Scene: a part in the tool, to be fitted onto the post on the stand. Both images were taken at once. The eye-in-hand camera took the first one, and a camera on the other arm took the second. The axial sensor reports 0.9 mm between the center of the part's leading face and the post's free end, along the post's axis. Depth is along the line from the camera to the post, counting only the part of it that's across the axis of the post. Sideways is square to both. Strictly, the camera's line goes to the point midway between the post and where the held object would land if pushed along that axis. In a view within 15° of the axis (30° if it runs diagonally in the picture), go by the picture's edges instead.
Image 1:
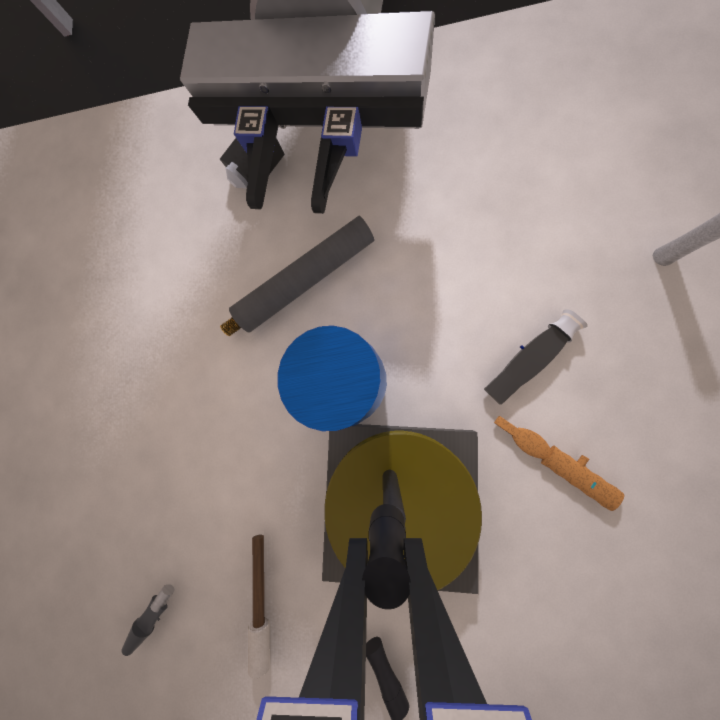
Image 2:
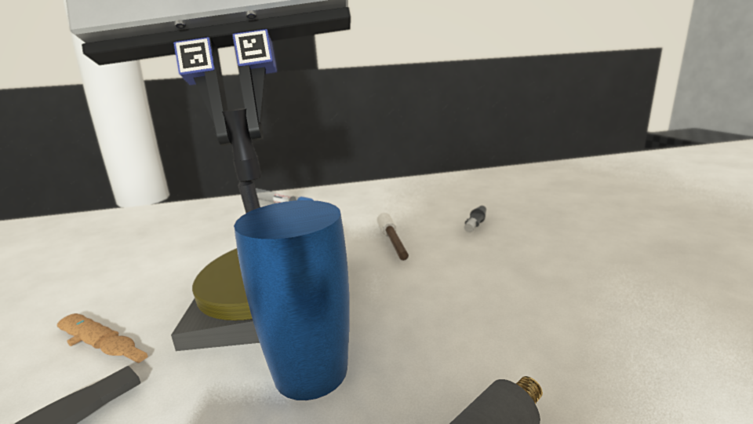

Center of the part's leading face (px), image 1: (387, 521)
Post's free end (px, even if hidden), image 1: (394, 520)
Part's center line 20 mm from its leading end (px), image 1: (386, 550)
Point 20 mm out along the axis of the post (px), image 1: (398, 548)
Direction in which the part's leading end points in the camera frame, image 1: [0.10, 0.10, 0.99]
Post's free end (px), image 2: (245, 180)
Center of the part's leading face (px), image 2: (249, 178)
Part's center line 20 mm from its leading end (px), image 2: (241, 140)
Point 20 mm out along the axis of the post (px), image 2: (235, 143)
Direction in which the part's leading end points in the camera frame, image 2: [0.11, 0.93, 0.34]
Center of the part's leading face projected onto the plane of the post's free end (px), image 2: (250, 179)
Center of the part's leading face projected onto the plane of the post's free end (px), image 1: (387, 520)
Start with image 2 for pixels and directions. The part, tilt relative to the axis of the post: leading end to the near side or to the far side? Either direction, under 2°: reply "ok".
ok
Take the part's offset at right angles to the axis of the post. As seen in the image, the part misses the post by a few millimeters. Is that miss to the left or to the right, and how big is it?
To the right, 3 mm
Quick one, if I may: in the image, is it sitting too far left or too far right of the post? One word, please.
right
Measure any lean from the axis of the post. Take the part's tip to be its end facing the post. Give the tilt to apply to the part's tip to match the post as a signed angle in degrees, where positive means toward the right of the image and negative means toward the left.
+2°
